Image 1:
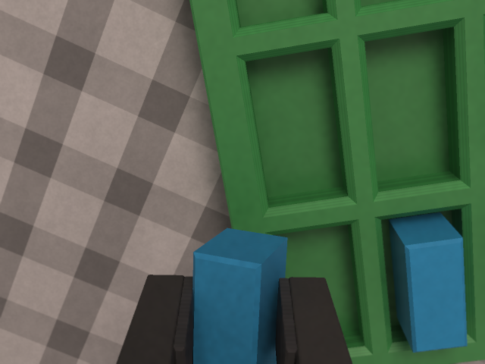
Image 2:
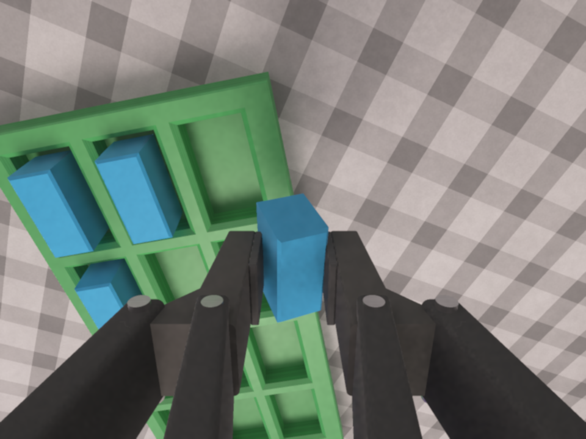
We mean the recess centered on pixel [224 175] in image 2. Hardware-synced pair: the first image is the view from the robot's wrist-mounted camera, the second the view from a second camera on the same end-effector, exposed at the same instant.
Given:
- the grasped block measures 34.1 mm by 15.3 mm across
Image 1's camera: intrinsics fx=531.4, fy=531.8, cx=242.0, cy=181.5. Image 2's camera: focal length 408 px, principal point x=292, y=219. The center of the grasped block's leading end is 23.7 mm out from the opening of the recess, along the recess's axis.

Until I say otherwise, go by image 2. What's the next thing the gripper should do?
Tilt the grasped block's rear end 20° left and 2° towards the camera, pivoting on its leading end. Roll it 11° counterclockwise, as seen from its rear end. Shift the grasped block 0.0216 m left and 0.0094 m towards the camera. Then push it straight in.

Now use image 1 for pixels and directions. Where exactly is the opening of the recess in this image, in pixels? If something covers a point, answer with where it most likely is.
x=321, y=295

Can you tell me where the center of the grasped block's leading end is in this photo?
x=254, y=297

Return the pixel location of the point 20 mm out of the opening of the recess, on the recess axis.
x=329, y=335

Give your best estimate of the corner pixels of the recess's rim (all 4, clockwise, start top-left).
x=273, y=237, x=352, y=226, x=365, y=350, x=292, y=359

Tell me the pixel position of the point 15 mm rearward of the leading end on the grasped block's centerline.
x=231, y=323

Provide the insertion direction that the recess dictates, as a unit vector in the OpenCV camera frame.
[0.03, -0.31, 0.95]

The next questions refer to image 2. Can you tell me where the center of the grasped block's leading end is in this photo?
x=279, y=239

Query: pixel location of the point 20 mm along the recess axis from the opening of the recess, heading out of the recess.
x=217, y=201

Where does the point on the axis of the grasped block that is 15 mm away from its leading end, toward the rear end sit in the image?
x=295, y=268

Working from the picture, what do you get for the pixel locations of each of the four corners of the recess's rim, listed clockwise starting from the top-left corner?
x=176, y=126, x=240, y=114, x=266, y=217, x=210, y=227

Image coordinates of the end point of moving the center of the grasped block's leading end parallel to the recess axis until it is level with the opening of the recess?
x=279, y=204

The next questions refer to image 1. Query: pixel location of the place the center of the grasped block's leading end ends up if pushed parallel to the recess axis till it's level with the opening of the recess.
x=255, y=254

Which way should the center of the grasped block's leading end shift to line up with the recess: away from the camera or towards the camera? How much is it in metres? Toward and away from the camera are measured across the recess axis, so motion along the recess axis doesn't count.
0.0155 m away
